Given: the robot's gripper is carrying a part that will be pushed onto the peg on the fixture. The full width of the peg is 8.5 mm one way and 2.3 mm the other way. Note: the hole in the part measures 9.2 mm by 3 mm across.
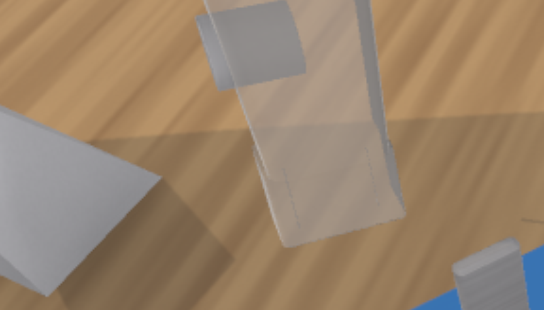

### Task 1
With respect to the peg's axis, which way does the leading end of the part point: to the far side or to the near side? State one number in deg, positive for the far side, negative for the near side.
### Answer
-15
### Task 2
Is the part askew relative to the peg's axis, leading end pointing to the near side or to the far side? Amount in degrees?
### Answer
Near side, 15°
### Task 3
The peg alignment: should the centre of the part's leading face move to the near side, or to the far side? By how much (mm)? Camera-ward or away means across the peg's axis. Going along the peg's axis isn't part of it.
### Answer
Near side, 8 mm
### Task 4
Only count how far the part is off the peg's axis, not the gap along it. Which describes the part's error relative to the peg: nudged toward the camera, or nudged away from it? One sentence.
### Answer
It's nudged away from the camera.
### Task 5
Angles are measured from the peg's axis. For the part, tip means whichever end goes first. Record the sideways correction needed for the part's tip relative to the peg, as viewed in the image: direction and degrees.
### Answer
Right, 4°
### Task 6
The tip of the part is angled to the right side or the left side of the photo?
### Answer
It is angled to the left side.
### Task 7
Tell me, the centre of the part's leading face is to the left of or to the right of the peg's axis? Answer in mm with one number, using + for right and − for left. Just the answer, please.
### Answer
-15
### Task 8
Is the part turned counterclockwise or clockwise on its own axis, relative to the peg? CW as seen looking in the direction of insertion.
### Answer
Clockwise
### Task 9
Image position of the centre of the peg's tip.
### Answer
(485, 253)
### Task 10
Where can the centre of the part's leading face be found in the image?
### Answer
(339, 217)
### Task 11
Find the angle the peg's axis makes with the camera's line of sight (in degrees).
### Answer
39°
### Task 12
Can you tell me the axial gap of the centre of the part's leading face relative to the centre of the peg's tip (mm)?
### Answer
3 mm
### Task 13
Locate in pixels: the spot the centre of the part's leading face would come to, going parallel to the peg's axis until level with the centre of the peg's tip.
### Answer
(346, 235)
